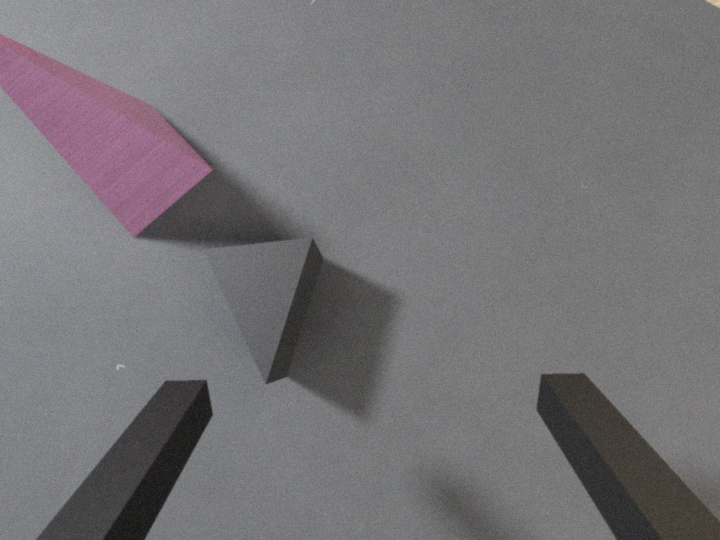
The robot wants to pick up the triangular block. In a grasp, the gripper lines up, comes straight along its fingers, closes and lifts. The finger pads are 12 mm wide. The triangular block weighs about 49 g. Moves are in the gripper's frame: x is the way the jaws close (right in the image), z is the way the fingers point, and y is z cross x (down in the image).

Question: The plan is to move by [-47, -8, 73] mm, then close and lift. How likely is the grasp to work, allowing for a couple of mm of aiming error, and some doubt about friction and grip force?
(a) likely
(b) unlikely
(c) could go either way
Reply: a

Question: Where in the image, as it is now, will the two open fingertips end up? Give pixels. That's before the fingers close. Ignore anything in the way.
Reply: [166, 286] and [372, 281]

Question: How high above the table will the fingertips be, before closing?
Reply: 22 mm

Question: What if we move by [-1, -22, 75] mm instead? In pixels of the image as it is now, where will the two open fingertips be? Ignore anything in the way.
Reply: [261, 253] and [472, 248]

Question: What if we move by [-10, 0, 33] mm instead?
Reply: [217, 342] and [475, 337]

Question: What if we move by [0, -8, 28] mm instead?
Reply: [236, 327] and [507, 322]

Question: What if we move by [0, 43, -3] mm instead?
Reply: [227, 513] and [526, 510]

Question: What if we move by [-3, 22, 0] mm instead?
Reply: [210, 455] and [519, 451]

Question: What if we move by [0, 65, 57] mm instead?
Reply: [274, 436] and [474, 434]

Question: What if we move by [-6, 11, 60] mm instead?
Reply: [249, 335] and [465, 330]

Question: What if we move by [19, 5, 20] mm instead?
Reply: [288, 373] and [568, 367]
